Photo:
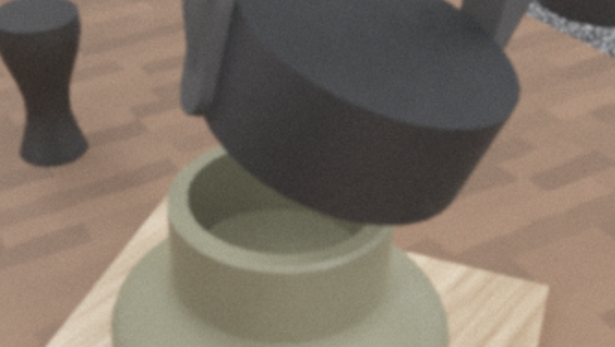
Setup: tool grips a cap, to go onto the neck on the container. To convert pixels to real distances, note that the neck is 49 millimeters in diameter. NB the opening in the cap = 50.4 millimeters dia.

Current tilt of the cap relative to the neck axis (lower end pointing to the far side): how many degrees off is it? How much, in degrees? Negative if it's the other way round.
3
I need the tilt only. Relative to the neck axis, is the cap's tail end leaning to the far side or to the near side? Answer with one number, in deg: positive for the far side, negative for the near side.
-3
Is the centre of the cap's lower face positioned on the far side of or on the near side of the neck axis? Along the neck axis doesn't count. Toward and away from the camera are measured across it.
Near side
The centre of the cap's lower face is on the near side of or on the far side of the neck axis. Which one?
Near side
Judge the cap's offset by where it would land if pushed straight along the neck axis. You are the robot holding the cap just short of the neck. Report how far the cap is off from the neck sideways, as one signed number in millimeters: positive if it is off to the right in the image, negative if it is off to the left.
+9.5 mm
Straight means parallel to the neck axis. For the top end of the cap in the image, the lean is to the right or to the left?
right
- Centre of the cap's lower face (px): (330, 126)
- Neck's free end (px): (280, 194)
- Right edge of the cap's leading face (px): (459, 168)
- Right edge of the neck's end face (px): (392, 199)
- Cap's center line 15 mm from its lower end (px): (361, 65)
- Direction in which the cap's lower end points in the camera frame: [-0.28, 0.73, 0.63]
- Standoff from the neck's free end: 20.4 mm
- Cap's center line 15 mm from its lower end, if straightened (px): (334, 58)
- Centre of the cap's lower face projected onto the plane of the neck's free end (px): (325, 210)
